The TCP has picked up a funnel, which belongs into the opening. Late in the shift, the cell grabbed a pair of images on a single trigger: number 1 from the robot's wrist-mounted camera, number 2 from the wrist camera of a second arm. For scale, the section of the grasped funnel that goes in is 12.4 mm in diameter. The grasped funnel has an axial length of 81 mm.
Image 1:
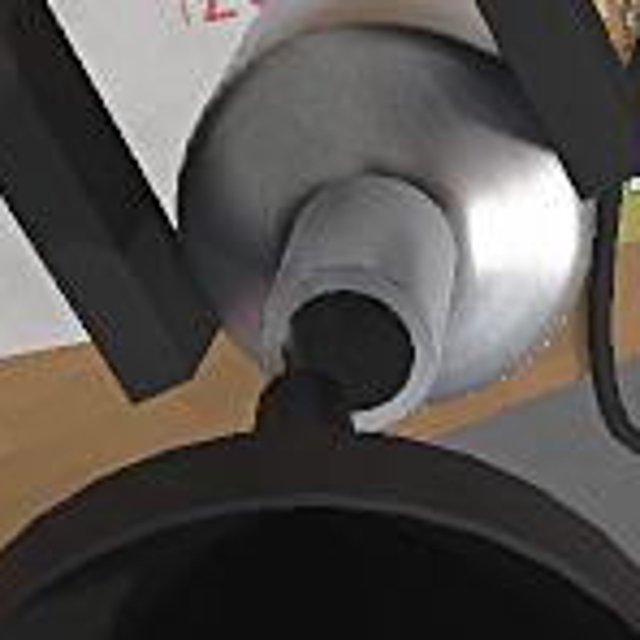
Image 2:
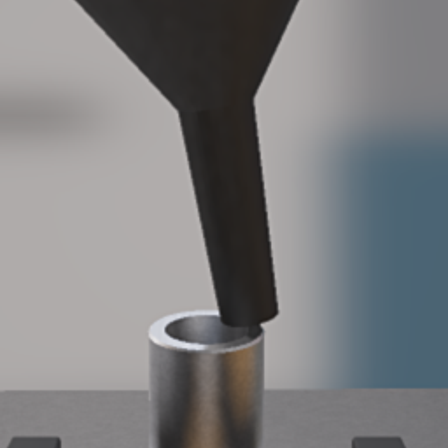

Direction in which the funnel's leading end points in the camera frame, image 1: [0.01, -0.21, 0.98]
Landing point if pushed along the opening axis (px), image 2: (249,321)
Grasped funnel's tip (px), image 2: (249,315)
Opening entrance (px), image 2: (206,328)
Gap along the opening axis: 0.9 mm
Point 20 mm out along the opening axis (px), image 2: (206,208)

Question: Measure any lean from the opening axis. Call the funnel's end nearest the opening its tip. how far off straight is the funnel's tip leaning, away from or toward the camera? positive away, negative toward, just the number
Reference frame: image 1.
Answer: +6°
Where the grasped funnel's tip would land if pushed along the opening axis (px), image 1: (304,408)
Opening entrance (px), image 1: (347,351)
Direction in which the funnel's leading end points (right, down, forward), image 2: [0.16, 0.97, 0.18]

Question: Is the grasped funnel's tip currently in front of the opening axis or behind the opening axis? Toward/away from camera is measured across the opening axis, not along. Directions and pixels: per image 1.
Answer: Behind
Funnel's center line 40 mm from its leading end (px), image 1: (307,602)
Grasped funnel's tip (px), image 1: (303,412)
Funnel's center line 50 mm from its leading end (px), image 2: (201,14)
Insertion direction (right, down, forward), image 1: [0.15, -0.28, 0.95]

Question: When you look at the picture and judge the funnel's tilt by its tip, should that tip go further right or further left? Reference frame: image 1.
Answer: The tip should go further right.

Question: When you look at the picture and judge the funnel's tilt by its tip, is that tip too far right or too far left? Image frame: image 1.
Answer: The tip is too far left.
